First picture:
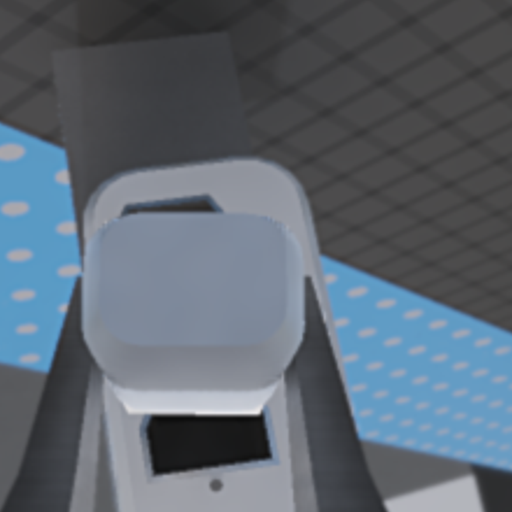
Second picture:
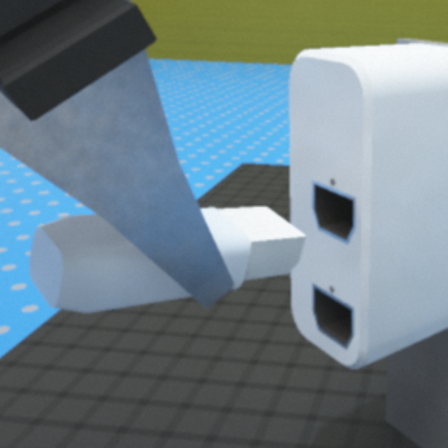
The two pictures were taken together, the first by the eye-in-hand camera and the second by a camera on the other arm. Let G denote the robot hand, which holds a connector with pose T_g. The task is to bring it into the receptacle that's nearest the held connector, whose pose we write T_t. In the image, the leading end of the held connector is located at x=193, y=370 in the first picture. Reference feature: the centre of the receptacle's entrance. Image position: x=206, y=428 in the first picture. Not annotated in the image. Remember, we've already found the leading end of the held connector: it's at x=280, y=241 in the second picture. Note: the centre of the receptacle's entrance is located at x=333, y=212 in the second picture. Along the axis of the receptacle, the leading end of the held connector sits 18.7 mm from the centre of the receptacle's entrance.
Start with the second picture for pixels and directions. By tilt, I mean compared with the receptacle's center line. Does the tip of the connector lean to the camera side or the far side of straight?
It leans to the far side, by 8°.
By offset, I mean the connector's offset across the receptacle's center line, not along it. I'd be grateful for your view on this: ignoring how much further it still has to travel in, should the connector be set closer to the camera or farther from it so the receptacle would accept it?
farther
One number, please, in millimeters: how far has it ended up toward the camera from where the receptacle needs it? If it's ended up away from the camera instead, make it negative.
+1 mm
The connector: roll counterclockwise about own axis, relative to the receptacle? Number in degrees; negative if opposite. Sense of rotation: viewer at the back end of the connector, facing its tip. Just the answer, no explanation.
-9
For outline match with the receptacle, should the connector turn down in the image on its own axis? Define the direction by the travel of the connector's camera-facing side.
no
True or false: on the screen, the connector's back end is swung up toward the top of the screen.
True
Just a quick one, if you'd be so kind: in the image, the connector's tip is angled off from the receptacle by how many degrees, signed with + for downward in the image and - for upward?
+8°
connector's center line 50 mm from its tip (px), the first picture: x=193, y=296
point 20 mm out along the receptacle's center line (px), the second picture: x=271, y=228
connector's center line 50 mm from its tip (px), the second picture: x=86, y=262
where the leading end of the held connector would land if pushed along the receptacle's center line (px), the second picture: x=337, y=226
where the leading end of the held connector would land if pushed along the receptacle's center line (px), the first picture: x=188, y=410
